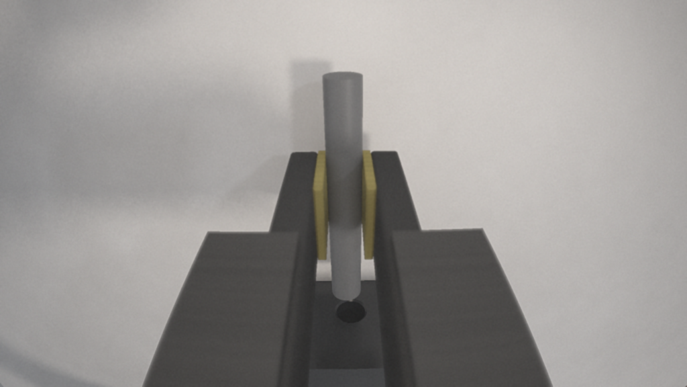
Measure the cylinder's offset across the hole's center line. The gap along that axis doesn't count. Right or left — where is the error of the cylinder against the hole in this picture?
Left
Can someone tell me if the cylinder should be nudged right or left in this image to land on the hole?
It should be nudged right.
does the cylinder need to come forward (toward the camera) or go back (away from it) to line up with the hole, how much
forward, 3.1 mm
